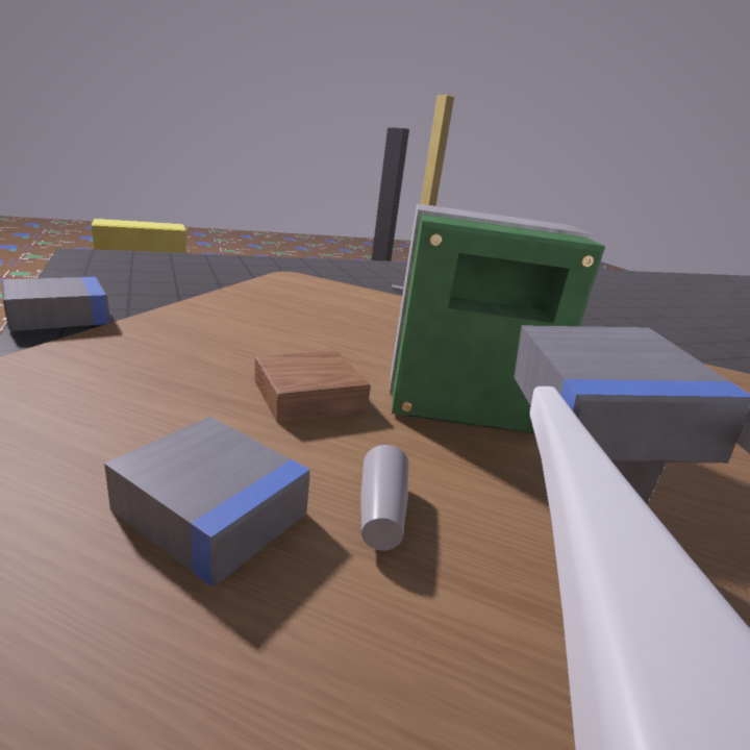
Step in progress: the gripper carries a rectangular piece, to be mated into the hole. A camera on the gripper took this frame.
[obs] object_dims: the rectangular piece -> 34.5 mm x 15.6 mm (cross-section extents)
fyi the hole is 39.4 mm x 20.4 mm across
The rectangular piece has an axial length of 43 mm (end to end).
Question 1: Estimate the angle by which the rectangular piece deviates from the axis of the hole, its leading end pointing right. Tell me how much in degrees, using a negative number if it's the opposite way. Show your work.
Leading end at (578, 351)
30 mm back along its center line: (627, 401)
If it were straight, that would be at (621, 400)
The difference has a component of 6.3 px right
At about 4.56 px/mm, that's 6.3 / 4.56 = 1.4 mm
Its back end leans asin(1.4 / 30) = 3° that way, so its leading end points left
So: -3

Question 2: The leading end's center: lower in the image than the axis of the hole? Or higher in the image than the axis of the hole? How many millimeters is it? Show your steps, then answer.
Leading end at (578, 351), hole at (507, 288)
Gap along the axis ≈ 44.5 mm
Pushed straight in, it lands at (539, 307)
Its miss has a component of 17.7 px down in the image
Scale that way ≈ 2.71 px/mm
Offset = 17.7 / 2.71 = 6.5 mm
So: lower, 6.5 mm

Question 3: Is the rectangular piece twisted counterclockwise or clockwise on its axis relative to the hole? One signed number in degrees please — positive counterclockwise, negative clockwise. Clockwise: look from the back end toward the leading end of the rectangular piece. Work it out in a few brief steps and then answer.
Across its leading end, its midline runs from (573, 373) to (583, 328)
Matched to the hole, that would run from (571, 373) to (585, 328)
So it's rolled about 7° counterclockwise
So: 7

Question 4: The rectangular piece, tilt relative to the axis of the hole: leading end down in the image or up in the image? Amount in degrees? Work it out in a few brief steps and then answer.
Leading end at (578, 351)
30 mm back along its center line: (627, 401)
If it were straight, that would be at (621, 400)
The difference has a component of 0.9 px down in the image
At about 4.06 px/mm, that's 0.9 / 4.06 = 0.2 mm
Its back end leans asin(0.2 / 30) = 0° that way
So: 0°

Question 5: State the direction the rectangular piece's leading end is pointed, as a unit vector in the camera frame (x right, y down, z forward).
[0.01, -0.42, 0.91]
